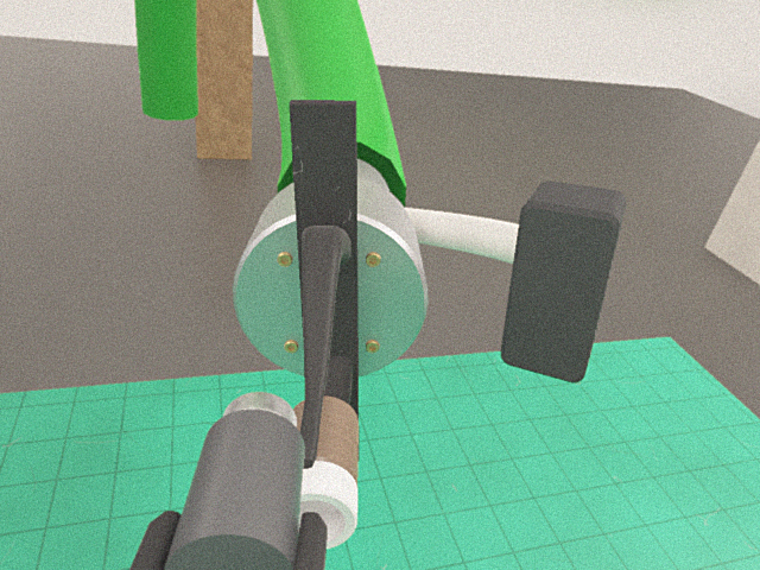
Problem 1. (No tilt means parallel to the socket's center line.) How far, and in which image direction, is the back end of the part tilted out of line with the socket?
2° to the right
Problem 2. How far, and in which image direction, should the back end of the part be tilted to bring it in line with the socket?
2° to the left
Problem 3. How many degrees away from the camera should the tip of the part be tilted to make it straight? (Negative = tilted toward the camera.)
-2°
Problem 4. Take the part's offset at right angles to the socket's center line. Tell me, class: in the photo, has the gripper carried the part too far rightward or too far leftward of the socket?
It has carried it too far leftward.
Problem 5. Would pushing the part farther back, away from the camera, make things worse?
No
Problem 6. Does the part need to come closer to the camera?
No.
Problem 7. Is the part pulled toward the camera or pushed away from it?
pulled
